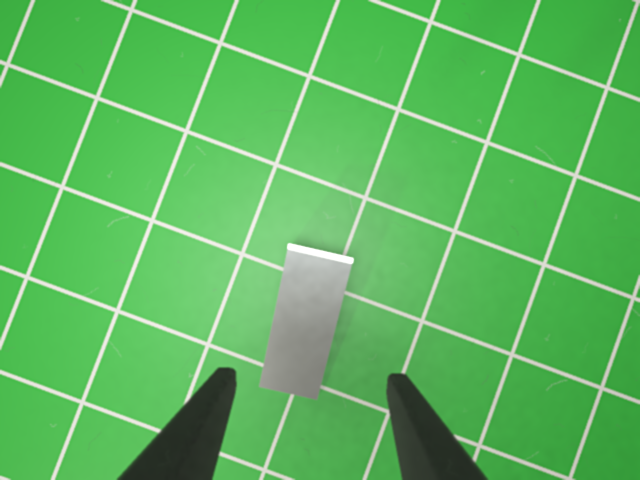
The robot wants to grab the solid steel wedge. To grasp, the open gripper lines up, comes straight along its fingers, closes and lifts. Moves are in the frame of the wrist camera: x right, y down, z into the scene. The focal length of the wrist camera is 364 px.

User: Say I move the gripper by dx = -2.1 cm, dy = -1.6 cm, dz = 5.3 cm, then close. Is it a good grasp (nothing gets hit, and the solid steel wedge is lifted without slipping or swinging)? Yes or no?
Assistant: No

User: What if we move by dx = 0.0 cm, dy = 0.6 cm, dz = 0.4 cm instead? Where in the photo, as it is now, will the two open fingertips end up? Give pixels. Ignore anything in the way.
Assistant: (239, 393) and (384, 398)

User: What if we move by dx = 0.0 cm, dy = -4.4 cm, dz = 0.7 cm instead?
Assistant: (241, 234) and (382, 239)

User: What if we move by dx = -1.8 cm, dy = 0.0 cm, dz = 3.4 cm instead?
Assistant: (210, 346) and (325, 350)

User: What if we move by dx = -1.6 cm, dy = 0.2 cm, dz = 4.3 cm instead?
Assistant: (221, 344) and (330, 348)
